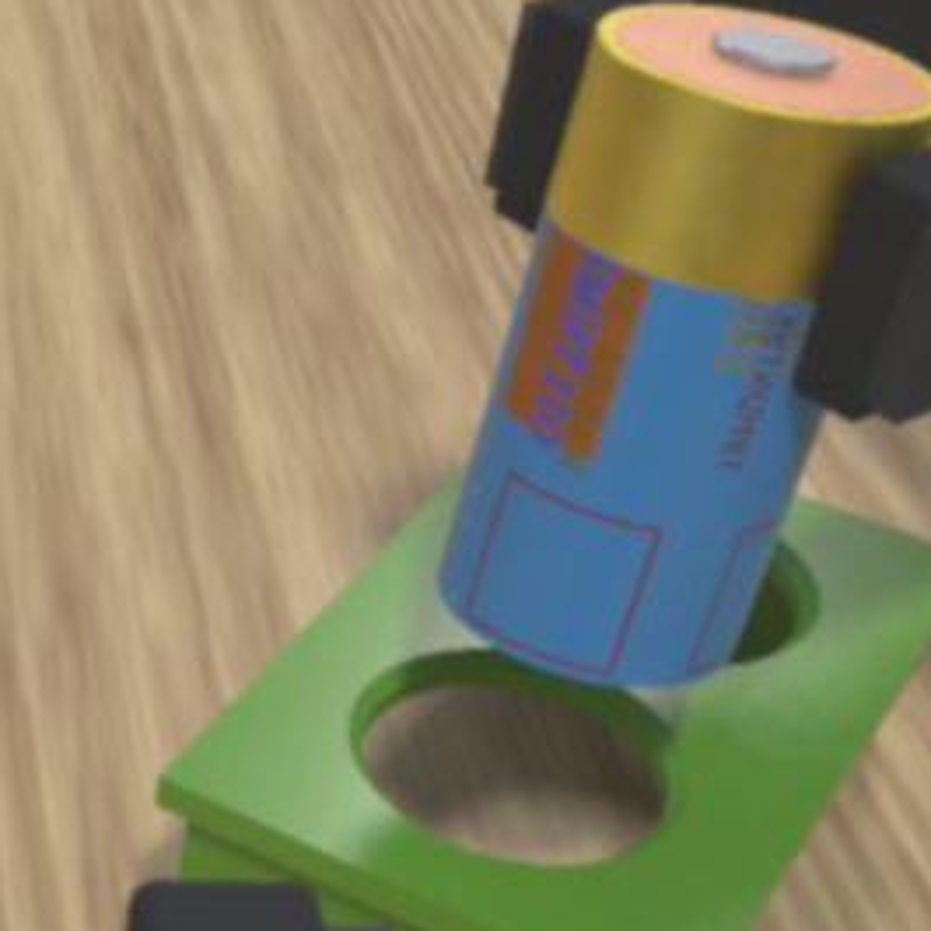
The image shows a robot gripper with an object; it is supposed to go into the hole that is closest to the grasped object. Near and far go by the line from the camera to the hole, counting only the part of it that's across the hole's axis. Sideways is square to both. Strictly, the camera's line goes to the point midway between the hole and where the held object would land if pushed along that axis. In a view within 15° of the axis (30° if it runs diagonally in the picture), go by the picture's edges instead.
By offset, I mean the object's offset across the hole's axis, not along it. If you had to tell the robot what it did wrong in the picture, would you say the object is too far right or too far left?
I'd say it's too far right.

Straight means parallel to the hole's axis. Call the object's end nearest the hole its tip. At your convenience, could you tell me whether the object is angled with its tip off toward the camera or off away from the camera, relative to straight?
Toward

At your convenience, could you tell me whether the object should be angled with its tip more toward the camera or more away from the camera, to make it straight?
Away

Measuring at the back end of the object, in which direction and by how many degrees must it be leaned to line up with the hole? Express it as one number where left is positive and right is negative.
+2.4°

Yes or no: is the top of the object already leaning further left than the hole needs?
no

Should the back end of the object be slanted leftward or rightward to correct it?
It should be slanted leftward.
